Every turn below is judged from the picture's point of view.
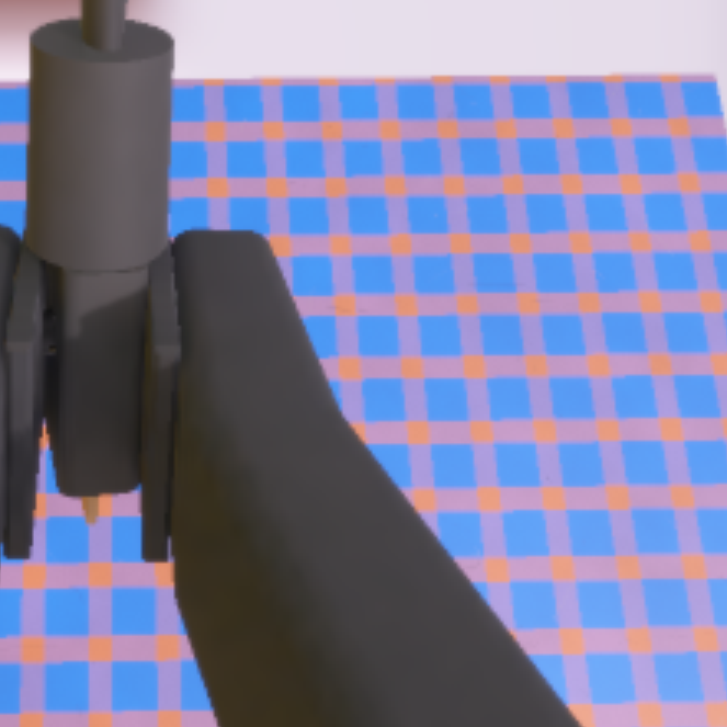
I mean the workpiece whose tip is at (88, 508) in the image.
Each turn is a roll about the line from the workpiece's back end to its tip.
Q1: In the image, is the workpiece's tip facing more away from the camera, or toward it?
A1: Away
